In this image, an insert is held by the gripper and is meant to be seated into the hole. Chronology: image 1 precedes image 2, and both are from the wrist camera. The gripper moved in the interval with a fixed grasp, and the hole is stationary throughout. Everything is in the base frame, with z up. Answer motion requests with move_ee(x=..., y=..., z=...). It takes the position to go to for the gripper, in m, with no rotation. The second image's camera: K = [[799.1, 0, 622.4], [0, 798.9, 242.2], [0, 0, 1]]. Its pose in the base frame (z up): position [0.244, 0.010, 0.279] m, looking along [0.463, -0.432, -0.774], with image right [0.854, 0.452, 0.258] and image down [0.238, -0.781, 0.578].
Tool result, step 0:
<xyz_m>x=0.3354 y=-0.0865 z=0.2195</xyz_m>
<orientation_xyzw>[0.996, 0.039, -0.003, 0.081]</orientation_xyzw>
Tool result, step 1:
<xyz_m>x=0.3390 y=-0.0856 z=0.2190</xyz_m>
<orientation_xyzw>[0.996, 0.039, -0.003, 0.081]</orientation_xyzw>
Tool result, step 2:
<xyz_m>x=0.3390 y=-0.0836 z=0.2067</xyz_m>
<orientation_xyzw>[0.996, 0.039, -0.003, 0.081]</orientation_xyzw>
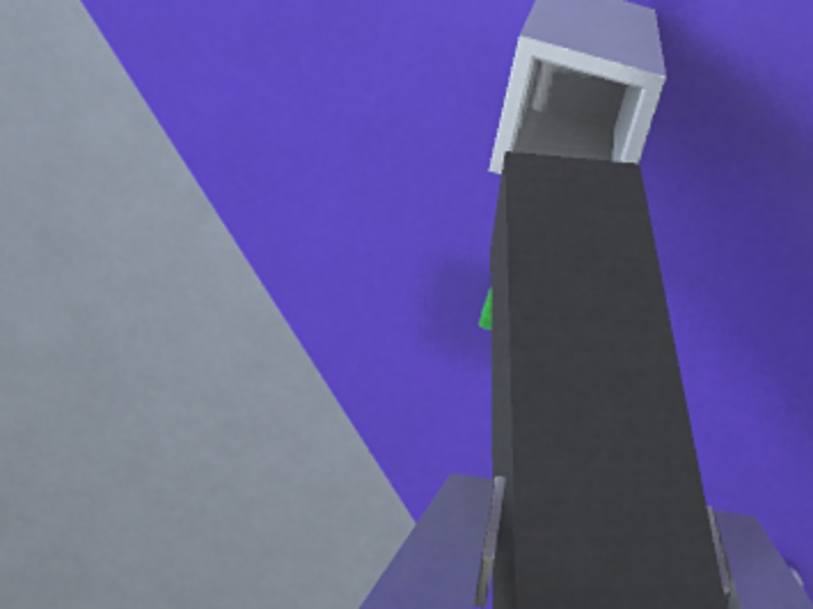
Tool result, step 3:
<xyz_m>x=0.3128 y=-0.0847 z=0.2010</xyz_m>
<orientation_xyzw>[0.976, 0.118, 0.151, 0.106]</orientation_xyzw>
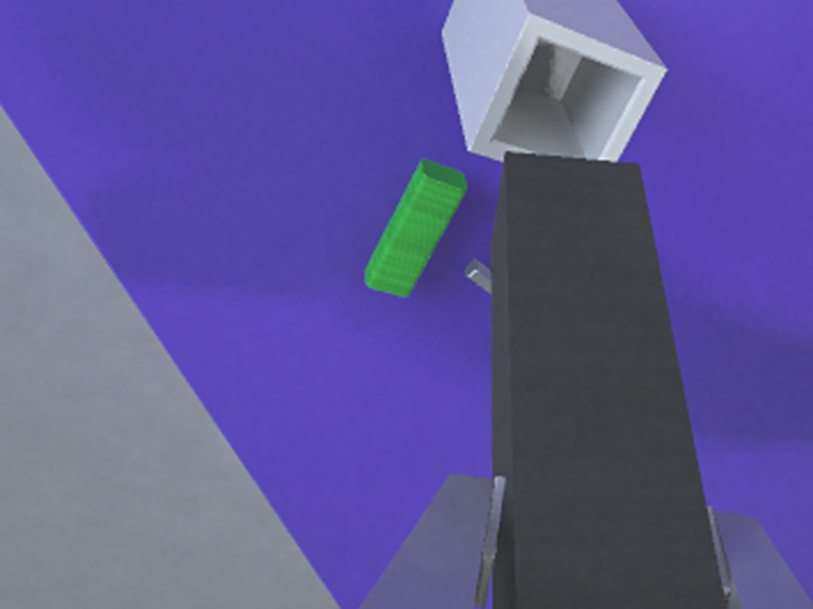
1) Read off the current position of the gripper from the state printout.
x=0.3128 y=-0.0847 z=0.2010
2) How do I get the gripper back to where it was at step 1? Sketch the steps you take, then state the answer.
Now at x=0.3128 y=-0.0847 z=0.2010
Move by x=0.0262 y=-0.0009 z=0.0180
x: 0.3128 + 0.0262 = 0.3390
y: -0.0847 - 0.0009 = -0.0856
z: 0.2010 + 0.0180 = 0.2190
Answer: move_ee(x=0.3390, y=-0.0856, z=0.2190)
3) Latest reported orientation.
[0.976, 0.118, 0.151, 0.106]
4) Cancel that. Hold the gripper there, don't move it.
move_ee(x=0.3128, y=-0.0847, z=0.2010)
